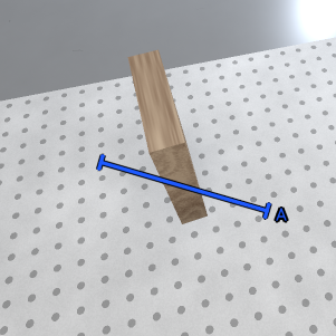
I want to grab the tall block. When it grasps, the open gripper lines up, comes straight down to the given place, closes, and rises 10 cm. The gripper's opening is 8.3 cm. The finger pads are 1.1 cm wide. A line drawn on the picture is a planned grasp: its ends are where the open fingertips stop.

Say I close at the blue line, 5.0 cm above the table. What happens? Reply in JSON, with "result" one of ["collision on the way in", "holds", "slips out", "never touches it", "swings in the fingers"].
{"result": "slips out"}
